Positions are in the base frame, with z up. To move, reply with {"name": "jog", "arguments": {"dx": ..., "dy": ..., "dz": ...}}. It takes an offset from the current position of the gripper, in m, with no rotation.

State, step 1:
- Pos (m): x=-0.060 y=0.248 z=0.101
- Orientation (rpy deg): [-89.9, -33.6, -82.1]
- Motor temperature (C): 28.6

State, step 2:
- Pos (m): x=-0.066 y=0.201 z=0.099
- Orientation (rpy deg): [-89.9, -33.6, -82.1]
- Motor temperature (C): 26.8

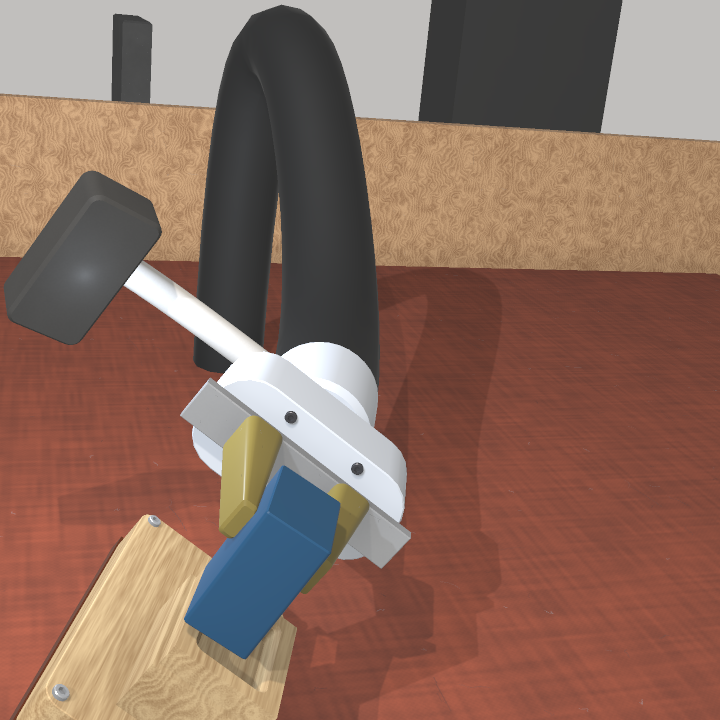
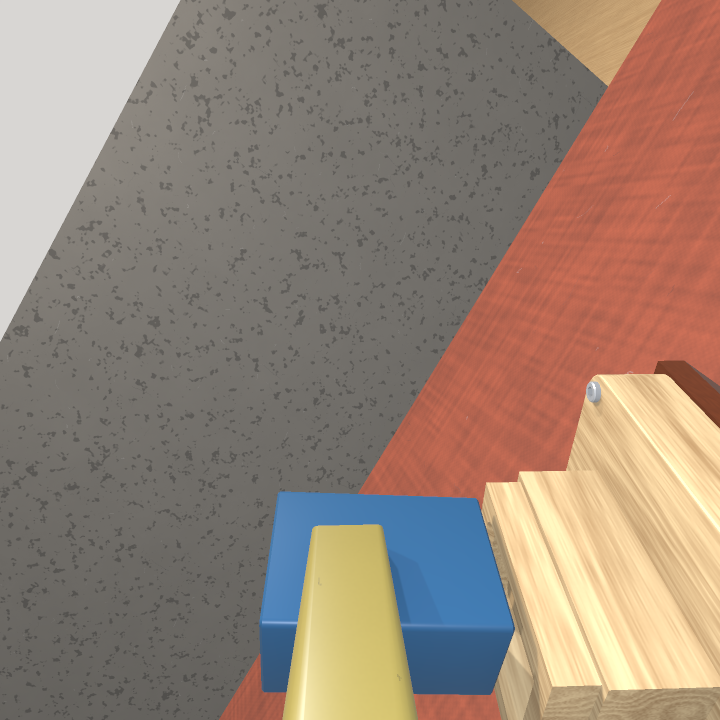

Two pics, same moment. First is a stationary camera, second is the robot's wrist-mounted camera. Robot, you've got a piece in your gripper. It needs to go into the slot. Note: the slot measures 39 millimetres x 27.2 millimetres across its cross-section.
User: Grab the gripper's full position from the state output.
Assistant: x=-0.066 y=0.201 z=0.099
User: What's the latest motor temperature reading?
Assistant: 26.8 C
